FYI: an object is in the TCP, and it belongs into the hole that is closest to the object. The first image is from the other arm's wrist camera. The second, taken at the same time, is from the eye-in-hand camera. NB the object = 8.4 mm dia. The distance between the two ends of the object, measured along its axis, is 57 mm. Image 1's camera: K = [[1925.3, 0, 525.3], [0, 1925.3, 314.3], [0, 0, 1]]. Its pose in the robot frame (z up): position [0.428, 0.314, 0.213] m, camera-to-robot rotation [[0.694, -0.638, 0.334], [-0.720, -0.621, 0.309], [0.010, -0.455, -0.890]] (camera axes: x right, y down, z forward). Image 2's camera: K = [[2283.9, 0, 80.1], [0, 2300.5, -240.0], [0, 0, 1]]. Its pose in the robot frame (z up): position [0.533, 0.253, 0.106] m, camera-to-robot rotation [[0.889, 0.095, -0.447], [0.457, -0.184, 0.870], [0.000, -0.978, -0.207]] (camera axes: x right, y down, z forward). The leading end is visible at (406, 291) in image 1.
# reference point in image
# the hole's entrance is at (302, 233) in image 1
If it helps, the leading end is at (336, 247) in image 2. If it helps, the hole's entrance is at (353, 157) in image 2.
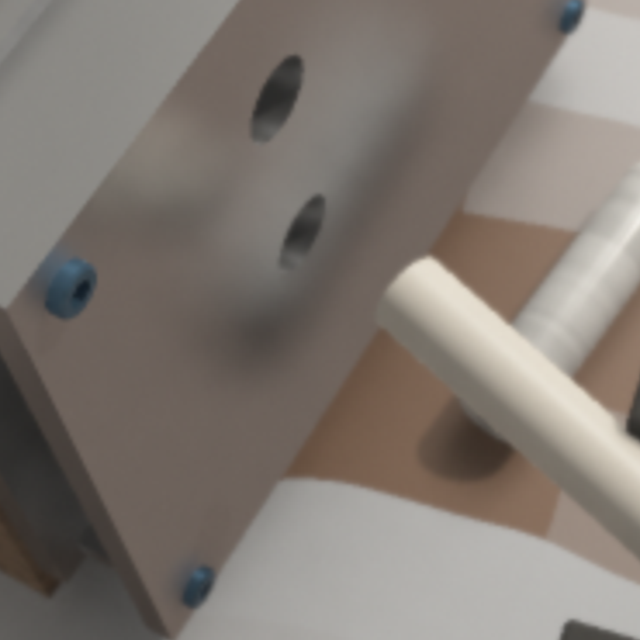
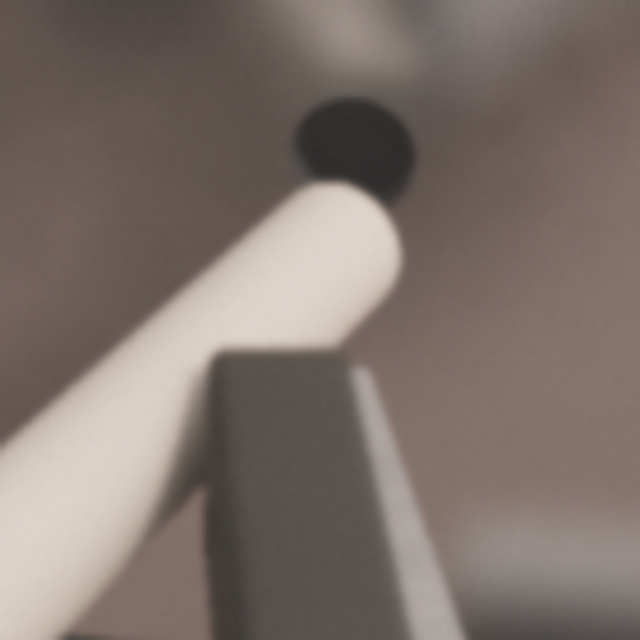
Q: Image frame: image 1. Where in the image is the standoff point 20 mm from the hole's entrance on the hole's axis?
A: (478, 320)

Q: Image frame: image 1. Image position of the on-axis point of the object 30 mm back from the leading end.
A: (628, 490)

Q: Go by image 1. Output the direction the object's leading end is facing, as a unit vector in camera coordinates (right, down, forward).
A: [-0.71, -0.62, 0.33]

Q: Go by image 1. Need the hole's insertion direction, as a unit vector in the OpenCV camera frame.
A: [-0.88, -0.43, 0.21]

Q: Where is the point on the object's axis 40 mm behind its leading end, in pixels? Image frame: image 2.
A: (34, 535)

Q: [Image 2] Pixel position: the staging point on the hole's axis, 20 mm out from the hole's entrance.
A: (323, 279)

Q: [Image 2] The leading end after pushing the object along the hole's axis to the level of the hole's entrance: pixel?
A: (353, 178)

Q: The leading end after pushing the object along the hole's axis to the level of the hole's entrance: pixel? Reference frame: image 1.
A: (304, 241)

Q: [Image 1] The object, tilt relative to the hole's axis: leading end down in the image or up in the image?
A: up

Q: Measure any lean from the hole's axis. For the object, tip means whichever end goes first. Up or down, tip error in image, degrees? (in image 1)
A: Up 14.4°

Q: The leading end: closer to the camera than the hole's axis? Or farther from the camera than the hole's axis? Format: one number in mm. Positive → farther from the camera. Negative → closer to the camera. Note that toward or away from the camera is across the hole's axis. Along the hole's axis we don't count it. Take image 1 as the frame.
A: +1

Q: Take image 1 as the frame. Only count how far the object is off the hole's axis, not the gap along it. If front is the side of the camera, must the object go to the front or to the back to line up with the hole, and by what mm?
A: To the front, 1 mm.

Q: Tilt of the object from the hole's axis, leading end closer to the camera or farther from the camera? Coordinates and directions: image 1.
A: farther

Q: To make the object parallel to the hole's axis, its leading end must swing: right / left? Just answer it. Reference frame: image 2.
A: left

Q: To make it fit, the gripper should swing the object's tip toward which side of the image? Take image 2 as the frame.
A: Left
